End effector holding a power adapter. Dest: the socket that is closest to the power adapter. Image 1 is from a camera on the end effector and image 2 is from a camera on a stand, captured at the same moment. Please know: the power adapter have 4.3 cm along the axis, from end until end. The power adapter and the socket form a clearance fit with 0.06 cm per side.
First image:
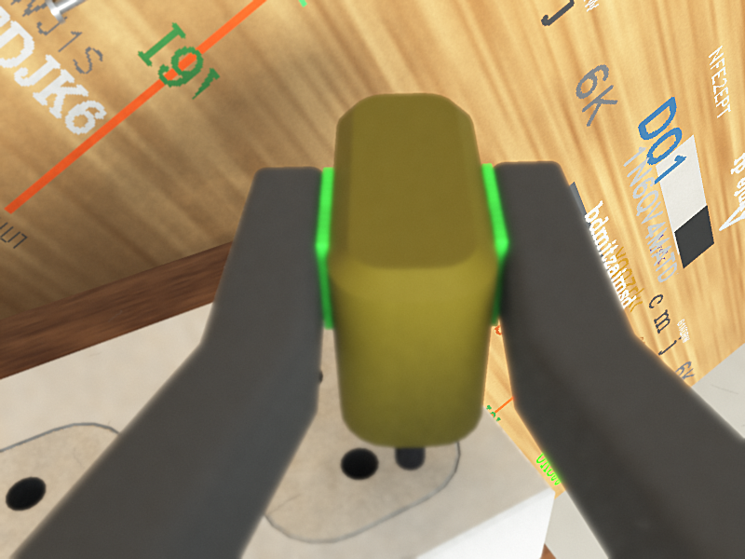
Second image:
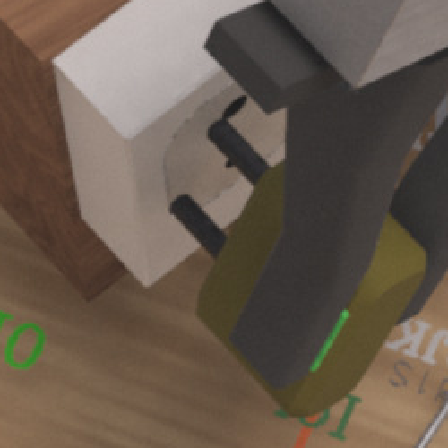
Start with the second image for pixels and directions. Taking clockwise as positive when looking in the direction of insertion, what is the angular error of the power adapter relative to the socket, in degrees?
28°
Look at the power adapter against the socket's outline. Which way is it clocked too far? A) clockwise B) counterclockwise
A
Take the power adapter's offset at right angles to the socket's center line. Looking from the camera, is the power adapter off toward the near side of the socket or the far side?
Near side
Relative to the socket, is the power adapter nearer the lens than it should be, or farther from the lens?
Nearer
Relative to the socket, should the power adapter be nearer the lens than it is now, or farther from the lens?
Farther
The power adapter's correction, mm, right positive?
9 mm
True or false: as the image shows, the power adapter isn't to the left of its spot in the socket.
False
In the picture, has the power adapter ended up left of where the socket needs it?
Yes
